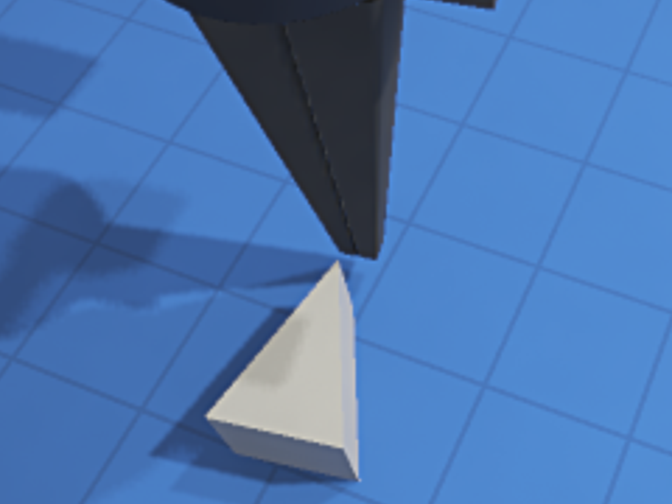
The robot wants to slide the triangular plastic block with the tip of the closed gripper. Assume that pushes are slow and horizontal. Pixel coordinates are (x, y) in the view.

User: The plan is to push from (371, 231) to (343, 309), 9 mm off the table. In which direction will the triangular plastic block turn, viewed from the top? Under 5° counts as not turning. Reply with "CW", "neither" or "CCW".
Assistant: neither
